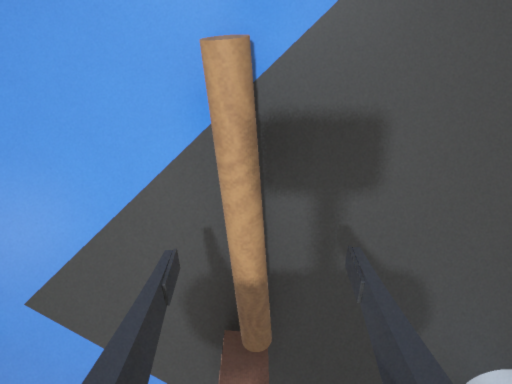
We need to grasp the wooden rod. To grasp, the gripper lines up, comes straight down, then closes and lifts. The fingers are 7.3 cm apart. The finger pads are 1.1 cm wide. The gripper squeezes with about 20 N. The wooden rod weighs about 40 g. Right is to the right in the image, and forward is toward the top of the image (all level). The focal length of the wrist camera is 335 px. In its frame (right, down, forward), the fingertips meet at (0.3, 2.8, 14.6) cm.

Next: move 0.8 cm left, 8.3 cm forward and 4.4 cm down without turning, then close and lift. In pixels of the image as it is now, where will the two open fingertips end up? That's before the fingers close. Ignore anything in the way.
(158, 39) and (328, 35)

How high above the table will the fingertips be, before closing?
0.6 cm

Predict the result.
It's held firmly, and lifts cleanly.

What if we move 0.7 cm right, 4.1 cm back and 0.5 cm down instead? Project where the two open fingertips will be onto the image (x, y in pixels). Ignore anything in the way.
(203, 313) and (346, 311)

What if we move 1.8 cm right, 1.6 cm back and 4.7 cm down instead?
(228, 224) and (354, 222)

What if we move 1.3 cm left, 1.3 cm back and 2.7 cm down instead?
(167, 242) and (306, 240)

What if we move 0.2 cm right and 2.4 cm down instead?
(193, 226) and (339, 223)

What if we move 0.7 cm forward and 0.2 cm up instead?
(176, 247) and (349, 245)

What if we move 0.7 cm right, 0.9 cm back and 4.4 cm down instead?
(208, 219) and (338, 216)

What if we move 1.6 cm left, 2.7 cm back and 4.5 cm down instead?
(172, 242) and (295, 240)

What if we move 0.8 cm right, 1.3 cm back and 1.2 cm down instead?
(203, 262) and (353, 260)
